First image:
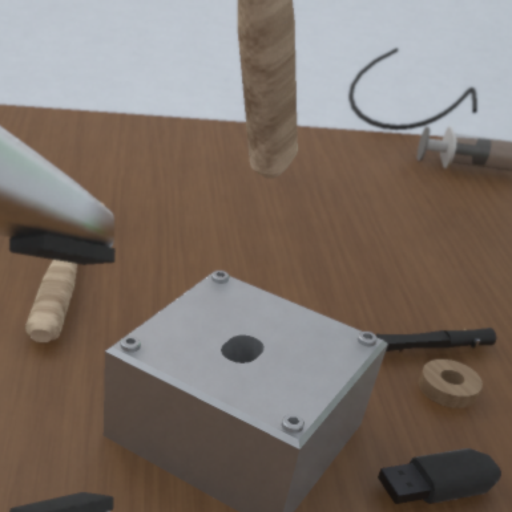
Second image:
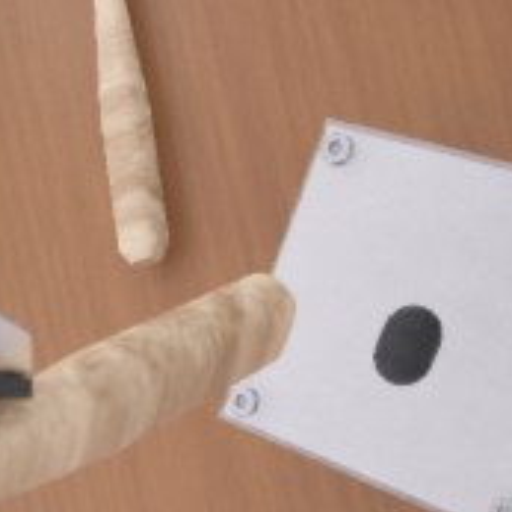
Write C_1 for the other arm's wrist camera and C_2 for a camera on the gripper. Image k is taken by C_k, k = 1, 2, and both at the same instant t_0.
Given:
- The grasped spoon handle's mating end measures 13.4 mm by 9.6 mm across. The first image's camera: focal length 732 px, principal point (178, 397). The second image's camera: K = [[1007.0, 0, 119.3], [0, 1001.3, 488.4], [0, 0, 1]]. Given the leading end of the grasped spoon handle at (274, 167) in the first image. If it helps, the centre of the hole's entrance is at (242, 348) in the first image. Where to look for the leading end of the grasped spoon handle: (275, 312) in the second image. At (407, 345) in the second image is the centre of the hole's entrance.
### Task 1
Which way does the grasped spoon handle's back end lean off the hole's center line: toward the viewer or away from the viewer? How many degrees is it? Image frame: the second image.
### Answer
Away, 3°
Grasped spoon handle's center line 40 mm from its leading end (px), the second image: (83, 409)

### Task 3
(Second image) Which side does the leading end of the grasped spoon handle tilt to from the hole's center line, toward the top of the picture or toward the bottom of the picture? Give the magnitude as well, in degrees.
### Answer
Up, 23°

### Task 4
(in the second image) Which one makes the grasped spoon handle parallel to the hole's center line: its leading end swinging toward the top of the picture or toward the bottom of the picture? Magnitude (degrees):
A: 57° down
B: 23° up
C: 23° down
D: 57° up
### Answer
C
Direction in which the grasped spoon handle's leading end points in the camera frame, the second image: [0.64, -0.39, 0.66]
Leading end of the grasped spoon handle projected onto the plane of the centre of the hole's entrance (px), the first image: (242, 348)
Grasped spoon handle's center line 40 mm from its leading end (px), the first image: (265, 22)

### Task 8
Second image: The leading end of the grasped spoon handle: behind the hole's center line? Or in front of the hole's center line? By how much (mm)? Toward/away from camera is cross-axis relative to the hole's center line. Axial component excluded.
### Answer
0.0 mm

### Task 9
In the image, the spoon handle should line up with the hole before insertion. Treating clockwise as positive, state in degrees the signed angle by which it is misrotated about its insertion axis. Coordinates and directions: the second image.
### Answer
+10°

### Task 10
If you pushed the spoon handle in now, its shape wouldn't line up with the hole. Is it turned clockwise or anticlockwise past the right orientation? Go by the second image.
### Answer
It's turned clockwise past it.
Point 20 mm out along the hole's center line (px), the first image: (252, 294)
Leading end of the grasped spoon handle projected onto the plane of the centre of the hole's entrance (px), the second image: (407, 345)
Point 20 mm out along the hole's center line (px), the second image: (370, 336)
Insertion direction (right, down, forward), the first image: [-0.08, 0.76, 0.65]
